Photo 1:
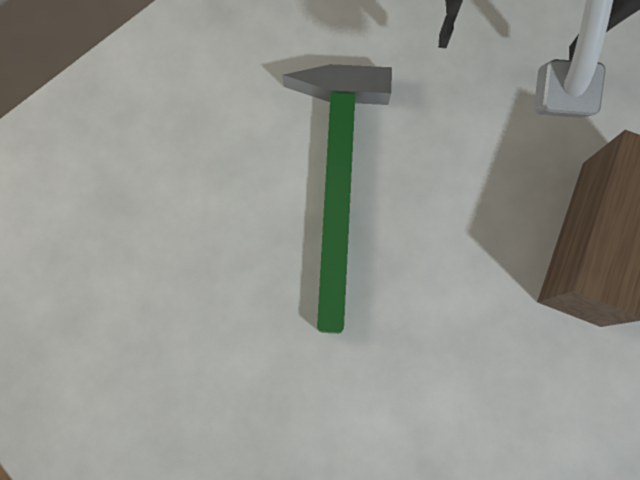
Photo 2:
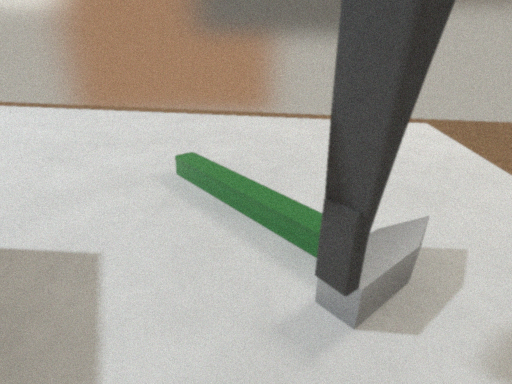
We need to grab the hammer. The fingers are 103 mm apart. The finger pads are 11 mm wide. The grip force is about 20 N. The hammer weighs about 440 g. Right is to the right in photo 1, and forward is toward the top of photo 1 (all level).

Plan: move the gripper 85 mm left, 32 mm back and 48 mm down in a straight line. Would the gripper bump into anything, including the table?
Yes
